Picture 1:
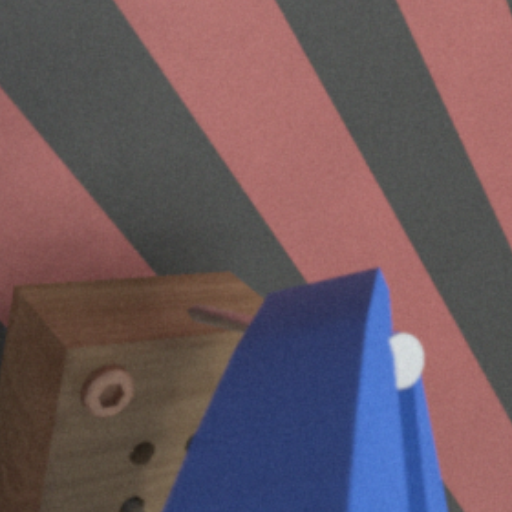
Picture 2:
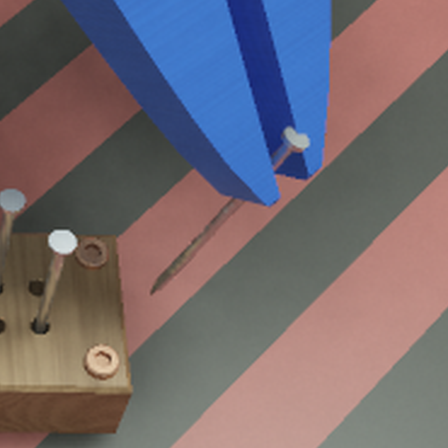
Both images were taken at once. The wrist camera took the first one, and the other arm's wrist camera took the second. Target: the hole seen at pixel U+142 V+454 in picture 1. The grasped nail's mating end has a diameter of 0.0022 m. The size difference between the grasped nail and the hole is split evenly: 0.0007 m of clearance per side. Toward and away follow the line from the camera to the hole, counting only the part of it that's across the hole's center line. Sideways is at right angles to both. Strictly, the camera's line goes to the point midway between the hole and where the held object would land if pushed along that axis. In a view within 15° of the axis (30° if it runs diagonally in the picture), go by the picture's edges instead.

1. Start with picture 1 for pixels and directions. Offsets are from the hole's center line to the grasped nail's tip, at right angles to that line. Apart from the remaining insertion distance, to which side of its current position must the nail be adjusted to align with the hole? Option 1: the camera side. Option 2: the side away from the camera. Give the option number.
2
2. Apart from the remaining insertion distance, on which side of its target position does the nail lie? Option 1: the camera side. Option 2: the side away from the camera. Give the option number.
1
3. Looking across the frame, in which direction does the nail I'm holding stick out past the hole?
To the right.
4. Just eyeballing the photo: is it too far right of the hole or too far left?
It's too far right.
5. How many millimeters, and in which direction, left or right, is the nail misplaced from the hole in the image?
16 mm, right
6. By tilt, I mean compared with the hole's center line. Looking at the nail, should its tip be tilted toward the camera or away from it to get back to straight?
toward
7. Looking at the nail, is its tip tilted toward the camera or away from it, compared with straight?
away
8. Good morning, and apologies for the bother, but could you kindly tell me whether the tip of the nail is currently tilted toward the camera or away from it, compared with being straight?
Away
